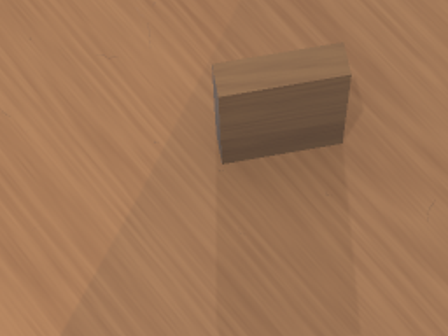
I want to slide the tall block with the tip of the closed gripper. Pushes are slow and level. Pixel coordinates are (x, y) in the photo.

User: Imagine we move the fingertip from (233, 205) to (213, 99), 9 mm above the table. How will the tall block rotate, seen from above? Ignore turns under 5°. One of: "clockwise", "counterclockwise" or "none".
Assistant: clockwise
